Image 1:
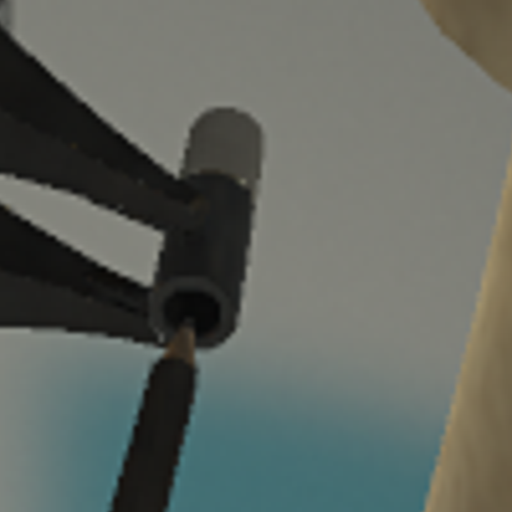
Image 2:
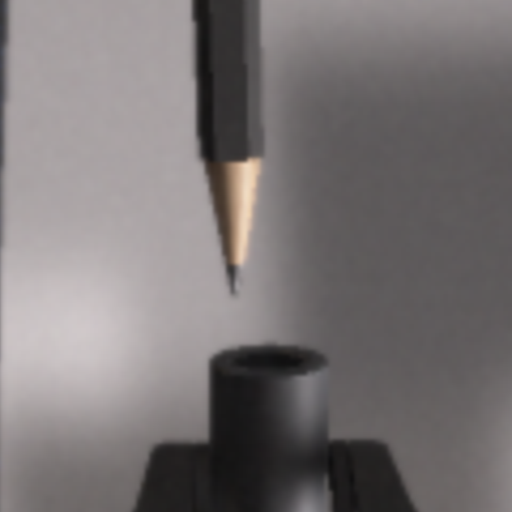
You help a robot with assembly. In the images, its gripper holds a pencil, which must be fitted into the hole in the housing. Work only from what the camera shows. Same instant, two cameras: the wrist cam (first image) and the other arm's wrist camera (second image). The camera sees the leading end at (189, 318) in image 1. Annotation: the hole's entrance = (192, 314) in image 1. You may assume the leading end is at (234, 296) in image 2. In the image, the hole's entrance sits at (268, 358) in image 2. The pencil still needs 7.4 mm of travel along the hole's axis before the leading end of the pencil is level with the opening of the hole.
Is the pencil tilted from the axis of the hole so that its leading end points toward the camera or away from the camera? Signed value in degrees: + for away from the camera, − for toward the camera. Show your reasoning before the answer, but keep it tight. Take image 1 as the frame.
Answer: If it were straight, the pencil would be seen about 32° from end-on
It's seen about 32° from end-on
Its back end leans 32 - 32 = 0°
Answer: 0
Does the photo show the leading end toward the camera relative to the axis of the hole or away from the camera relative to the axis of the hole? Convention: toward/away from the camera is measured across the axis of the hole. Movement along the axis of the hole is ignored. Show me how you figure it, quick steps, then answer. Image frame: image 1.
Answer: Image 1: leading end at (189, 318), hole at (192, 314)
Image 2: leading end at (234, 296), hole at (268, 358)
Let g be the gap along the axis, d the offset away from image 1's camera, and s the offset to the right in image 1
s ≈ -0.3 mm
In image 1 it looks 0.7 mm out along the axis: 0.53 g + 0.85 d = 0.7
In image 2 it looks 7.1 mm out along the axis: 0.97 g - 0.01 d + 0.25 s = 7.1
Solving: g = 7.4 mm, d = -3.8 mm
Answer: Toward
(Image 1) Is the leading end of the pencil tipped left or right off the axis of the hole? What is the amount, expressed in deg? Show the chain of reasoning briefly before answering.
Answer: Leading end at (189, 318)
30 mm back along its center line: (158, 434)
If it were straight, that would be at (164, 437)
The difference has a component of 5.9 px left
At about 7.72 px/mm, that's 5.9 / 7.72 = 0.8 mm
Its back end leans asin(0.8 / 30) = 2° that way, so its leading end points right
Answer: Right, 2°
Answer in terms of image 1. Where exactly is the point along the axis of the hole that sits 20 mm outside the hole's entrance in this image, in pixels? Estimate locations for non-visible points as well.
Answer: (177, 387)
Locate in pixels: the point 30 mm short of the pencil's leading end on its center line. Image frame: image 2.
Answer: (227, 32)
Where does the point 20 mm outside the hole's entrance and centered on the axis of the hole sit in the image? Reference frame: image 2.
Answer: (267, 186)
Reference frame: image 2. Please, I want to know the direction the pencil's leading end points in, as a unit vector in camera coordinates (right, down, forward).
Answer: [0.04, 0.93, 0.36]
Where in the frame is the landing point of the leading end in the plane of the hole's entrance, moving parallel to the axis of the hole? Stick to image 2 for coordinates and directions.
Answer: (235, 358)
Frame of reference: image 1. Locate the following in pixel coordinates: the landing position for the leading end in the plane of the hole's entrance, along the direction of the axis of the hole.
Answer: (194, 293)
